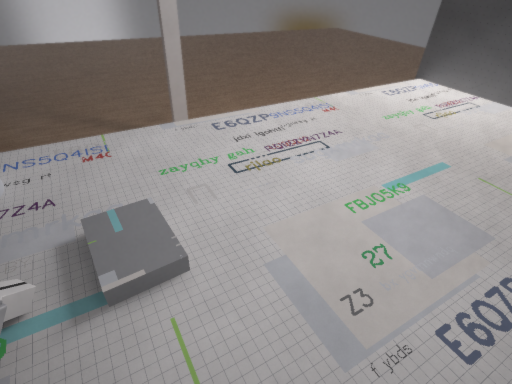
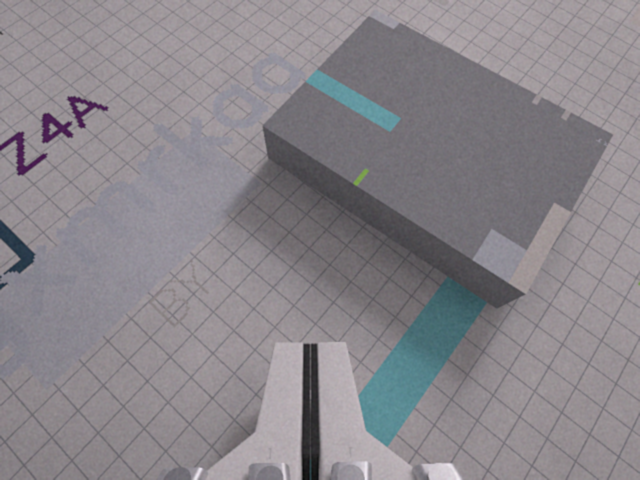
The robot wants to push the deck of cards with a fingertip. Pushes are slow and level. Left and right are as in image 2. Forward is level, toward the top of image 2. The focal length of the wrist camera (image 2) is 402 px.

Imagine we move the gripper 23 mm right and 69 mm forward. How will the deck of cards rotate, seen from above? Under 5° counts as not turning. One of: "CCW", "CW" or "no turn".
CW
